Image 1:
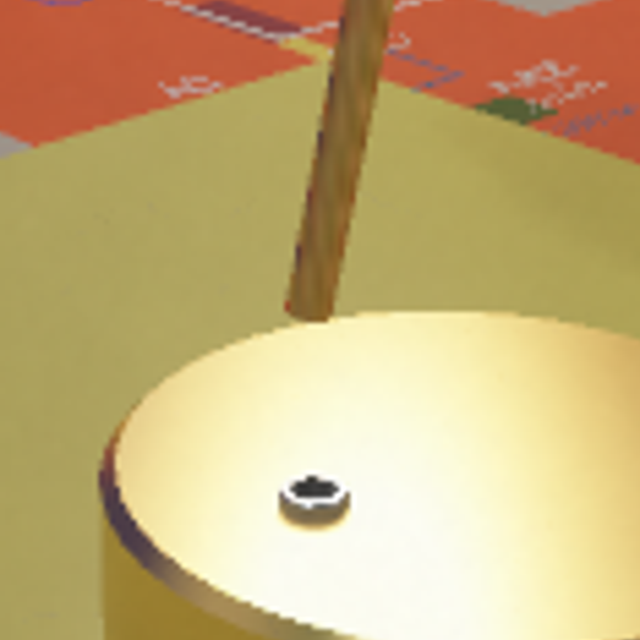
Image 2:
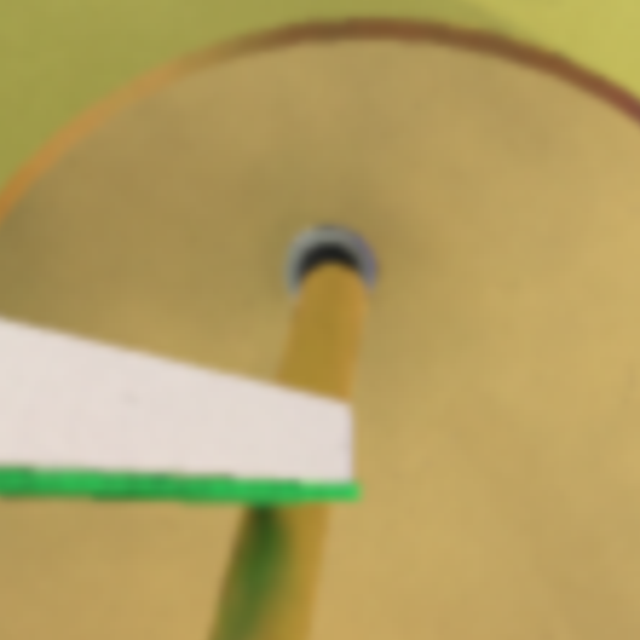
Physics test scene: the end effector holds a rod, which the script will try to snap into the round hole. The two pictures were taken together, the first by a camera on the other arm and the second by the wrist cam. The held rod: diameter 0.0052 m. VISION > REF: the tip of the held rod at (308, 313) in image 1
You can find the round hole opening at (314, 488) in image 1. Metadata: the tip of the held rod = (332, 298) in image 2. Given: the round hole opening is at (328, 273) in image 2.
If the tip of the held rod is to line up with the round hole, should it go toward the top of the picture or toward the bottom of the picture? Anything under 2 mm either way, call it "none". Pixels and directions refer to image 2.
none
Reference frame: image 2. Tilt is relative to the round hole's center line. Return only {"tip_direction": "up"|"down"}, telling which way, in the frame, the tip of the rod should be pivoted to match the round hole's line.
{"tip_direction": "down"}
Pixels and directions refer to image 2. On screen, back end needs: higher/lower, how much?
Higher, 10.3°
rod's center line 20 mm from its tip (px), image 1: (342, 138)
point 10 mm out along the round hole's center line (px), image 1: (316, 408)
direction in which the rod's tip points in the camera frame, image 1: [-0.19, 0.92, 0.35]
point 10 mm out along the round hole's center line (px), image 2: (318, 286)
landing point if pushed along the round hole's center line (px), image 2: (350, 268)
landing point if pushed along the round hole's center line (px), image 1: (304, 481)
